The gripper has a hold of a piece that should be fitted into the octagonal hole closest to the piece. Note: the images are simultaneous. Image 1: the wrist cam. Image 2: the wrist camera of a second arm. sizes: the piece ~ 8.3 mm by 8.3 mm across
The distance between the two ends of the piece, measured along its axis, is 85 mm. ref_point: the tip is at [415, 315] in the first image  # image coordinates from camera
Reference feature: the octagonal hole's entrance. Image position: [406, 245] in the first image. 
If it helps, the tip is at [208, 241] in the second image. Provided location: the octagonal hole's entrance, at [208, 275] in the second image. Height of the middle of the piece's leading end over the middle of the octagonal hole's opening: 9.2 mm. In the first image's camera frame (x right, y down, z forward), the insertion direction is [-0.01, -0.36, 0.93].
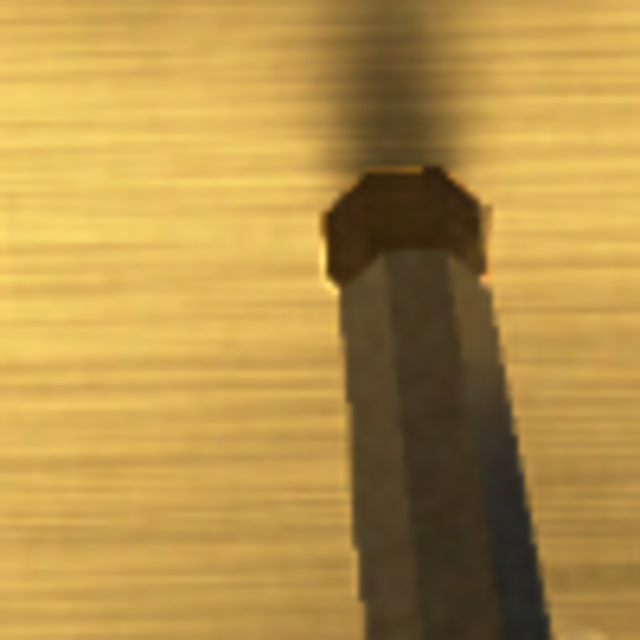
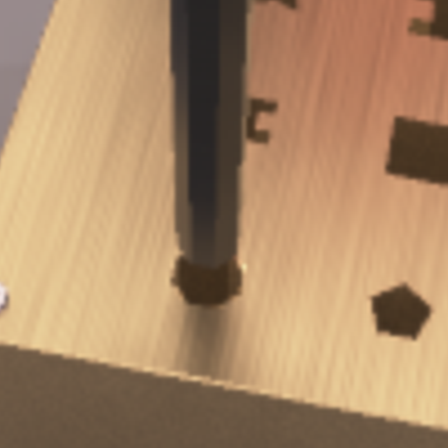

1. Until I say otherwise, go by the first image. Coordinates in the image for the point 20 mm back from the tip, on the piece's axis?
[436, 494]
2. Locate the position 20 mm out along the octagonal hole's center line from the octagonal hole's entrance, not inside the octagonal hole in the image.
[425, 406]
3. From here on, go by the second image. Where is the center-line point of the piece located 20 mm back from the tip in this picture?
[209, 158]
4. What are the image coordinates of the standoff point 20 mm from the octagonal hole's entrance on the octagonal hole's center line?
[209, 198]
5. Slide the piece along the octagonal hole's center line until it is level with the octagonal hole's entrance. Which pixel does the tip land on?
[208, 275]
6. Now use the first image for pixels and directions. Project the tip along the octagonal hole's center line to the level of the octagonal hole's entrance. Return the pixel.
[406, 245]
